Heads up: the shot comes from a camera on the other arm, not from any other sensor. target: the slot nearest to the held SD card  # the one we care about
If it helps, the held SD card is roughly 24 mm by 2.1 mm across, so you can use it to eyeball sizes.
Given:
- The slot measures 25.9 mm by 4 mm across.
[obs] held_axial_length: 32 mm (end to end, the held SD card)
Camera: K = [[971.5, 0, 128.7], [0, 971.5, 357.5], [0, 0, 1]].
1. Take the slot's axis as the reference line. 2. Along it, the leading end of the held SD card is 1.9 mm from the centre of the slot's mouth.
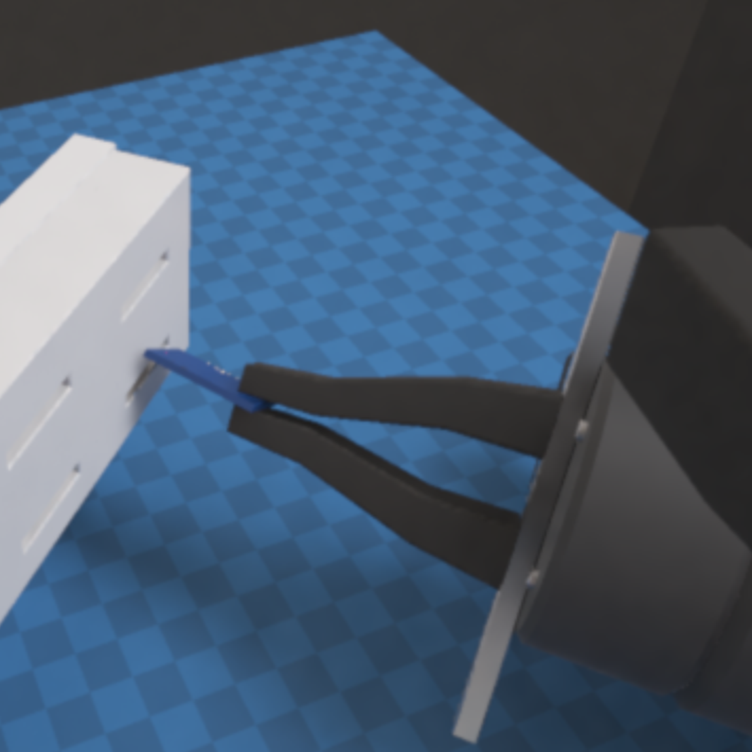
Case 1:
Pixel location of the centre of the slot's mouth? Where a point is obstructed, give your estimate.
[148, 369]

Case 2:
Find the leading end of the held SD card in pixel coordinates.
[160, 351]

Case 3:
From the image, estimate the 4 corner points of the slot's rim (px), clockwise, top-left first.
[169, 335], [169, 345], [127, 406], [126, 395]

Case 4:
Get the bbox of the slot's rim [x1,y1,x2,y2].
[126, 335, 169, 406]

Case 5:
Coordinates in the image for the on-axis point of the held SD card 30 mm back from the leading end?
[259, 402]

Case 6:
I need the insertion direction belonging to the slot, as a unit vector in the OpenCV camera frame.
[-0.89, -0.28, 0.35]

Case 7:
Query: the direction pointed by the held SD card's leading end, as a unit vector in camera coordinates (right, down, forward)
[-0.83, -0.43, 0.34]

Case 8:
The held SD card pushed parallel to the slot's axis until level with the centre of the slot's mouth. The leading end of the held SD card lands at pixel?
[154, 349]

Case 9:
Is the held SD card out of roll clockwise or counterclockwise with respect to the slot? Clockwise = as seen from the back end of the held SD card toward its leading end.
Clockwise

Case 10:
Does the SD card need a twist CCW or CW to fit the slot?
It needs a 38.5° twist CCW.

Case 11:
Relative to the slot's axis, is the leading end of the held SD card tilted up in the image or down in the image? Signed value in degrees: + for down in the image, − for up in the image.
-9.3

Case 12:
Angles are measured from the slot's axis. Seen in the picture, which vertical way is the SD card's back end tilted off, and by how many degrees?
Down, 9.3°
